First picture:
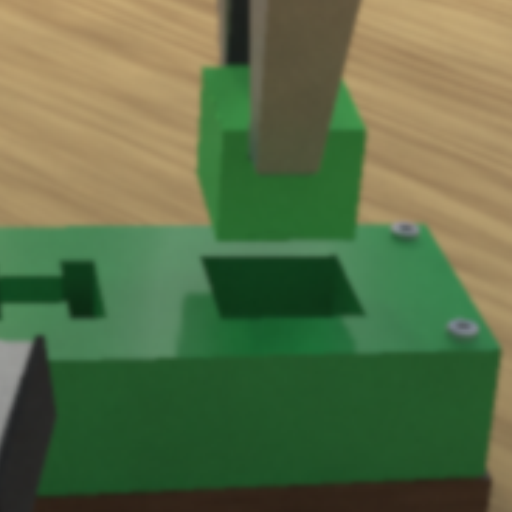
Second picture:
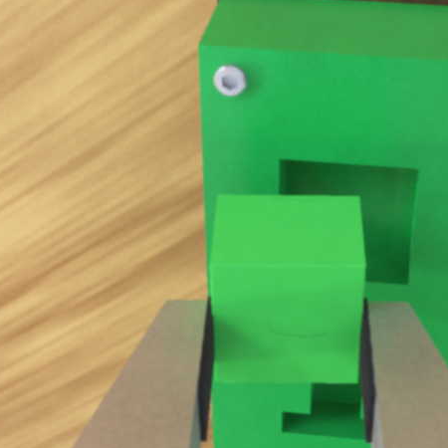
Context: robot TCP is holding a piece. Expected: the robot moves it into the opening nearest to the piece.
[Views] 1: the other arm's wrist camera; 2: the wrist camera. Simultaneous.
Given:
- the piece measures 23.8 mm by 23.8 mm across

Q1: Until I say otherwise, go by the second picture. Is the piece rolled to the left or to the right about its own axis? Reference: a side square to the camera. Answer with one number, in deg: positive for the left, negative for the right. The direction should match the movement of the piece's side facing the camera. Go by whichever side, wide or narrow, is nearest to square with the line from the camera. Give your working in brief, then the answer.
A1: Across its leading end, its midline runs from (219, 253) to (355, 254)
Square to the camera, that would run from (219, 253) to (355, 254)
So it's rolled about 0°
So: 0

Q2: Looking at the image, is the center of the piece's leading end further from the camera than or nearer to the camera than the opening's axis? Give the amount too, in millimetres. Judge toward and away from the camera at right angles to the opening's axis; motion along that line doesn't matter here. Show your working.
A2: The second picture: leading end at (287, 253), opening at (345, 224)
The first picture: leading end at (274, 206), opening at (281, 285)
Let g be the gap along the axis, d the offset away from the second picture's camera, and s the offset to the right in the second picture
s ≈ -9.3 mm
In the second picture it looks 6.5 mm out along the axis: 0.53 g + 0.85 d + 0.04 s = 6.5
In the first picture it looks 13.6 mm out along the axis: 0.91 g - 0.04 d - 0.42 s = 13.6
Solving: g = 10.7 mm, d = 1.4 mm
So: 1.4 mm further

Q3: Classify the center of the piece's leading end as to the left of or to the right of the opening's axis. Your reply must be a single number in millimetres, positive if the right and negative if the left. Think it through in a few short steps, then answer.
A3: Leading end at (287, 253), opening at (345, 224)
Gap along the axis ≈ 10.7 mm
Pushed straight in, it lands at (294, 221)
Its miss has a component of 50.7 px to the left
Scale that way ≈ 5.47 px/mm
Offset = 50.7 / 5.47 = 9.3 mm
So: -9.3

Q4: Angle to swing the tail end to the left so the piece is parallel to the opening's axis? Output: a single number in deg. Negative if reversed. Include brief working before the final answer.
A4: Leading end at (287, 253)
20 mm back along its center line: (287, 323)
If it were straight, that would be at (273, 322)
The difference has a component of 14.2 px to the right
At about 6.23 px/mm, that's 14.2 / 6.23 = 2.3 mm
Its tail end leans asin(2.3 / 20) = 7° that way, so its leading end points to the left
So: 7

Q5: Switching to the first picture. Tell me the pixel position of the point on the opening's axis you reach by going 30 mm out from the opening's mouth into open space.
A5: (292, 120)

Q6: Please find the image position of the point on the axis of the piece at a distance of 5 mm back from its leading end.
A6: (276, 181)

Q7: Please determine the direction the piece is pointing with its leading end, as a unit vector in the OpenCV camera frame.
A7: [-0.12, 0.81, 0.57]

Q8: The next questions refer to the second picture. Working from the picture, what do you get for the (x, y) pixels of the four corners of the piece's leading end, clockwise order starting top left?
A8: (217, 194), (359, 195), (352, 308), (221, 307)

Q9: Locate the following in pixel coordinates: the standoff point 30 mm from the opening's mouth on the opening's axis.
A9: (331, 322)

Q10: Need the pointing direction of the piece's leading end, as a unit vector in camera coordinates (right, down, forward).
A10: [0.00, -0.62, 0.79]

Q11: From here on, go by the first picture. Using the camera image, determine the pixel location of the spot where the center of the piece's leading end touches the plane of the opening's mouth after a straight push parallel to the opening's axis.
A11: (270, 263)

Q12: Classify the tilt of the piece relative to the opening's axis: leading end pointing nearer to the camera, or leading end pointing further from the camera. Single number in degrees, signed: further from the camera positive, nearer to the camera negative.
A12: 6

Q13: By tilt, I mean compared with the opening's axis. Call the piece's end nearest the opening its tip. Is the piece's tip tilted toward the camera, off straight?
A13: No.
